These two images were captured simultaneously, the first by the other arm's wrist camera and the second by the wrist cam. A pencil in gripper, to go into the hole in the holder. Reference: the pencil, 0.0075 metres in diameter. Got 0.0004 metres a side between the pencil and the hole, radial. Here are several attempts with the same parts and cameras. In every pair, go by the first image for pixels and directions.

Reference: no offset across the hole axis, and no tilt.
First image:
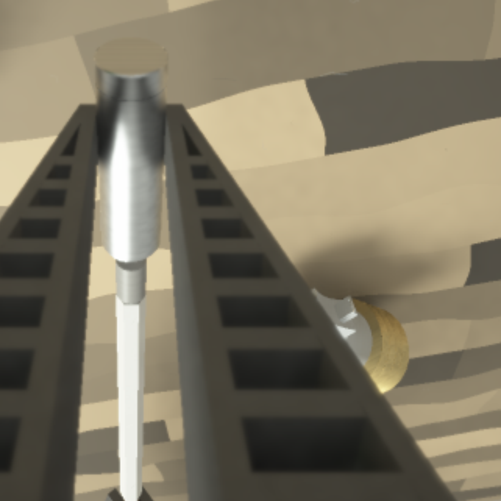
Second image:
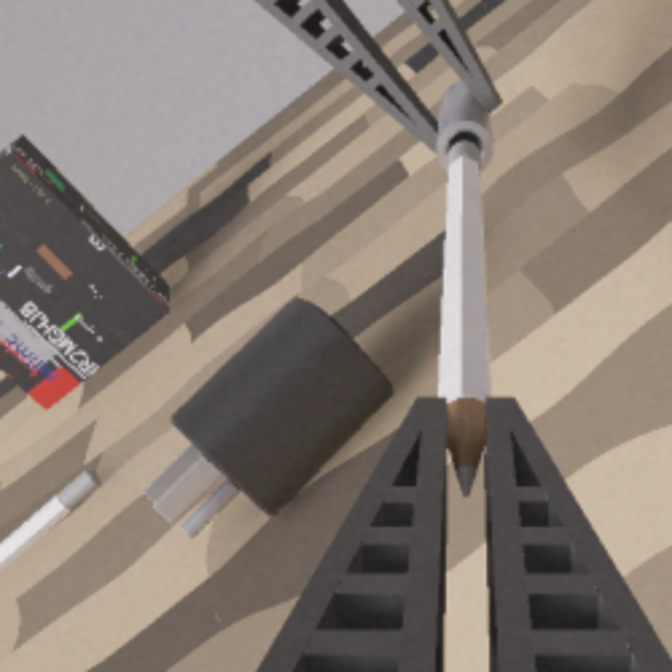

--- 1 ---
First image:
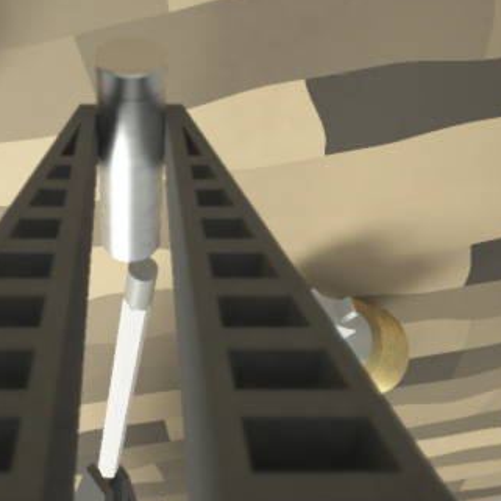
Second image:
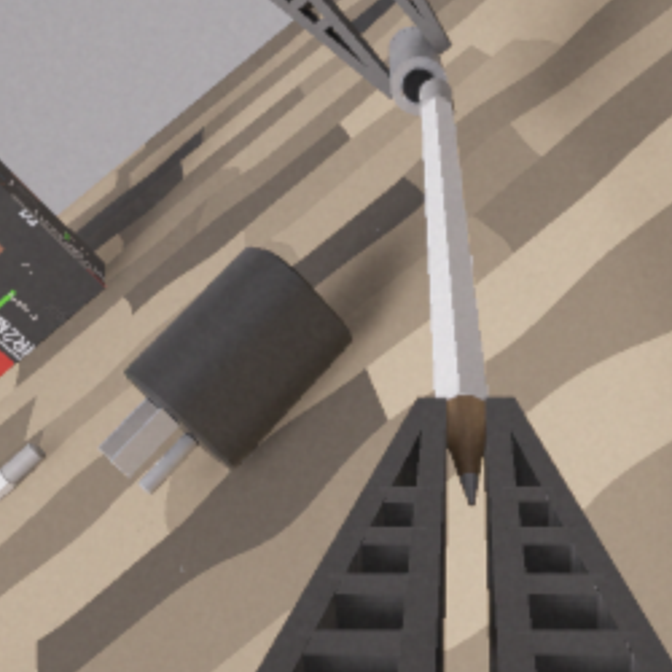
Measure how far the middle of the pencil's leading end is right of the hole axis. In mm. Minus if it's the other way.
3
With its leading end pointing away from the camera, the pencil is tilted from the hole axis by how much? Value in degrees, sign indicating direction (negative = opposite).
-4
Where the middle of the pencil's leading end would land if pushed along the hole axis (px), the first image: [144, 232]

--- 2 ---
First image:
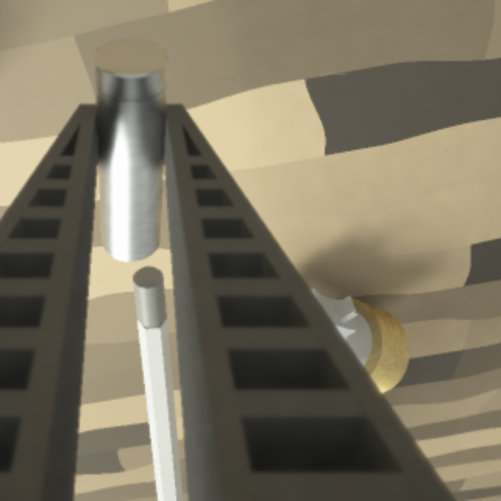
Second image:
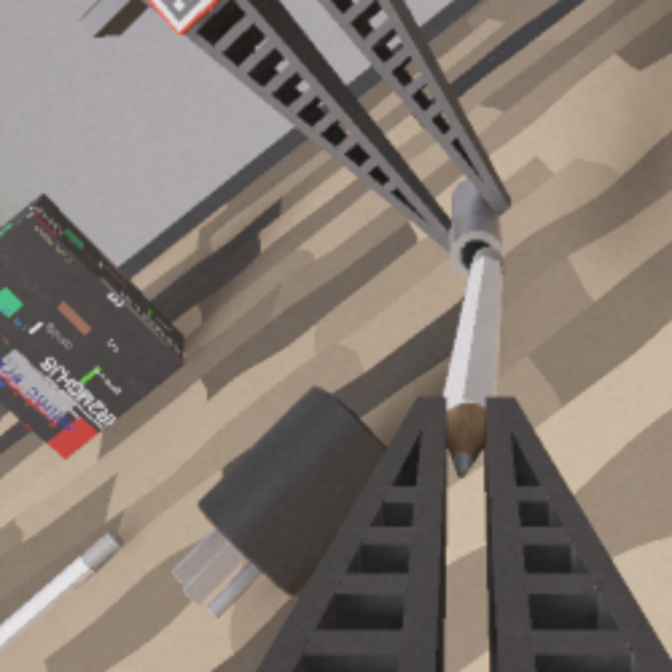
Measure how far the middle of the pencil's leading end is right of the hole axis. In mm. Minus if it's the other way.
4
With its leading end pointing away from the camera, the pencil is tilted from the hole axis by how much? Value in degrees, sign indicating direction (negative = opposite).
10
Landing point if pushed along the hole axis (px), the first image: [148, 239]

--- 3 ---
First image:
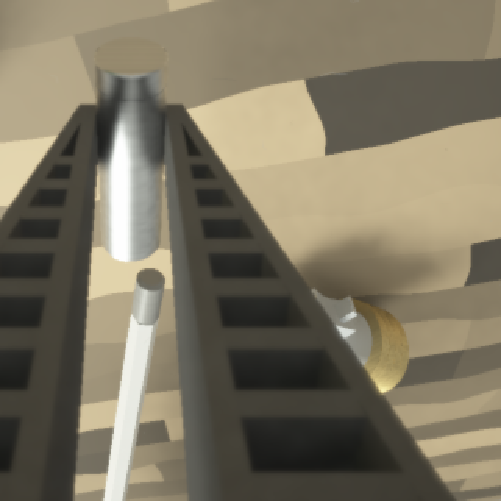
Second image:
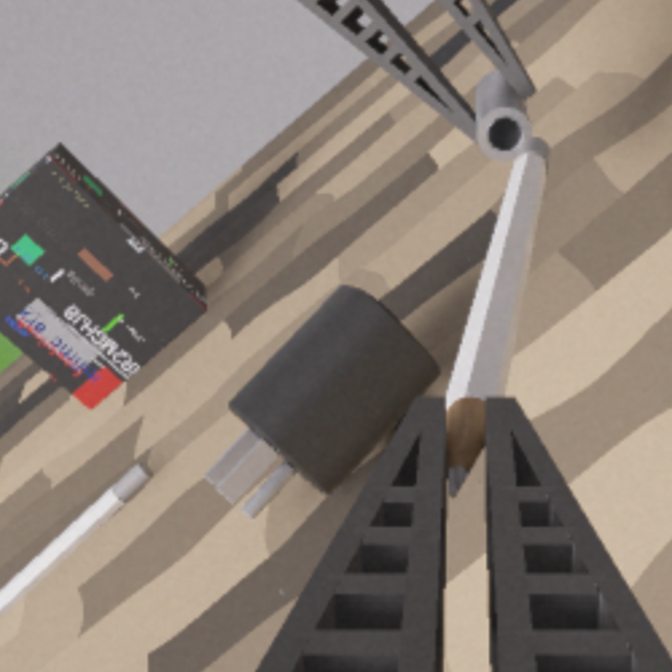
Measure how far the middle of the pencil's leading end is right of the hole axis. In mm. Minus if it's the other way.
5
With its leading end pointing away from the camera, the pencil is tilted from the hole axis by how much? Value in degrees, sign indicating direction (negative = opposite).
4
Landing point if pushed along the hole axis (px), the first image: [152, 225]

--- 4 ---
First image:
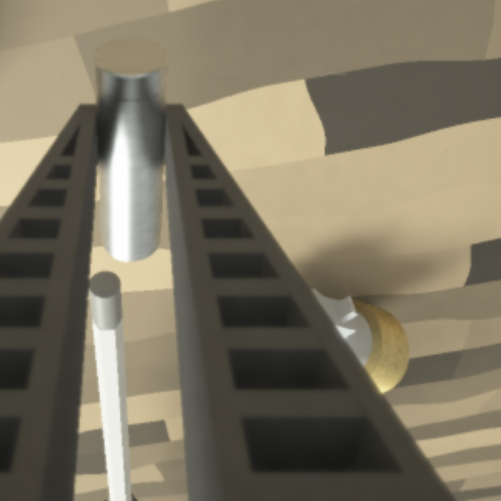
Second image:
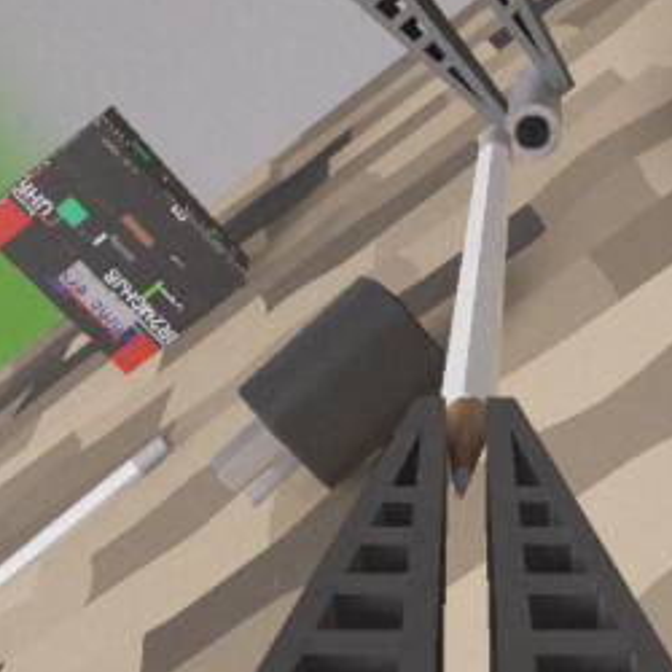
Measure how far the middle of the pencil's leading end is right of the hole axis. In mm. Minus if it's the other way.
-6
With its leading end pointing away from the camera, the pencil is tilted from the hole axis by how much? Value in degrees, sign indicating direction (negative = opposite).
-1
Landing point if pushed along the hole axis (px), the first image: [103, 256]
